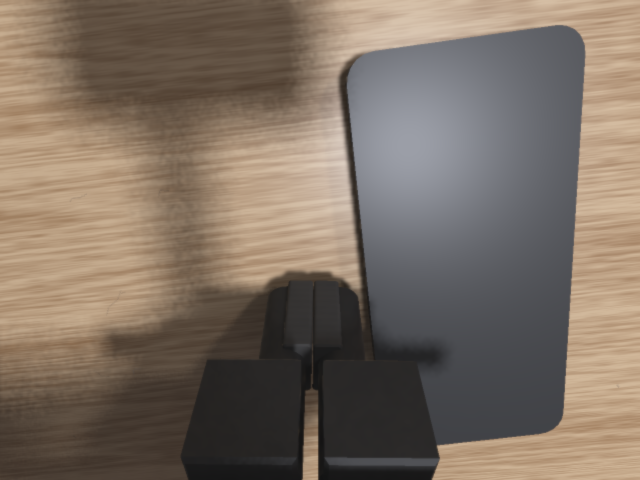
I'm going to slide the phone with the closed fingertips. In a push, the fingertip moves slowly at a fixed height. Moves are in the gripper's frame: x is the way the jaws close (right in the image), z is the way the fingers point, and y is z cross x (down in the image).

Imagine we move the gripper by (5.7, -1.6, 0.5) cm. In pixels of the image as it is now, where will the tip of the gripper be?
(488, 258)

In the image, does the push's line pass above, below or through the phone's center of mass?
Through it

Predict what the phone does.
It slides along with almost no turn.
